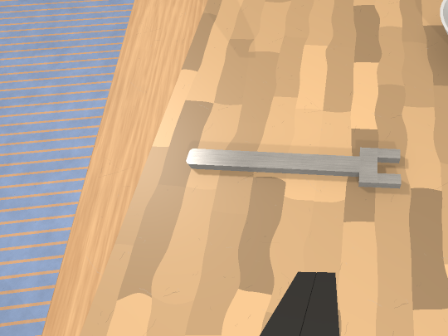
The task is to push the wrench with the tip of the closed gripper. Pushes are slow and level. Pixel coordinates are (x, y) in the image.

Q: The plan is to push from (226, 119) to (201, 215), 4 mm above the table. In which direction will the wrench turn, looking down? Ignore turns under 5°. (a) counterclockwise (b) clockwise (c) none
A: a
